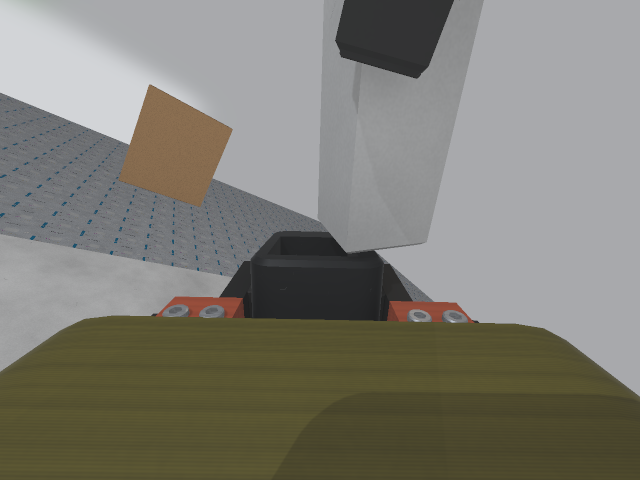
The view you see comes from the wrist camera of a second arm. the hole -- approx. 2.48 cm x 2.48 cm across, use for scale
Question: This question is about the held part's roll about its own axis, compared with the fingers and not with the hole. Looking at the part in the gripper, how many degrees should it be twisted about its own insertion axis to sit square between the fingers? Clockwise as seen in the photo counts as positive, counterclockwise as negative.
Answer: 28.2°
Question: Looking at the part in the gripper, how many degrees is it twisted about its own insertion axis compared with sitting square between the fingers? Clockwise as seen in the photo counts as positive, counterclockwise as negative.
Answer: -28.2°
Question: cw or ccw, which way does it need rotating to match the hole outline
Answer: cw
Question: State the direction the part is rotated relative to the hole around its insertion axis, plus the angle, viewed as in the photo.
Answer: counterclockwise, 17.7°
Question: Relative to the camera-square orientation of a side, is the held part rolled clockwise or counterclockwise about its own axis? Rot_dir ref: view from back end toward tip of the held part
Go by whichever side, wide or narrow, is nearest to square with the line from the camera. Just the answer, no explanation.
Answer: counterclockwise
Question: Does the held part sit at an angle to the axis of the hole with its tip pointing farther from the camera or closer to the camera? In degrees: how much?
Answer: 13.3° farther
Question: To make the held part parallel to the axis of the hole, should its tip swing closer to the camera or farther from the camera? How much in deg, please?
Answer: 13.3° closer
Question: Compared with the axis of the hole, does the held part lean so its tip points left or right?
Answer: left
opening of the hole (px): [313, 244]
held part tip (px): [366, 232]
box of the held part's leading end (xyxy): [322, 217, 419, 253]
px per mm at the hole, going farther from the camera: 0.8
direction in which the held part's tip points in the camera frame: [-0.03, 0.90, 0.43]
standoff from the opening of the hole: 5 mm
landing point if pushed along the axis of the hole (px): [365, 247]
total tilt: 13.4°
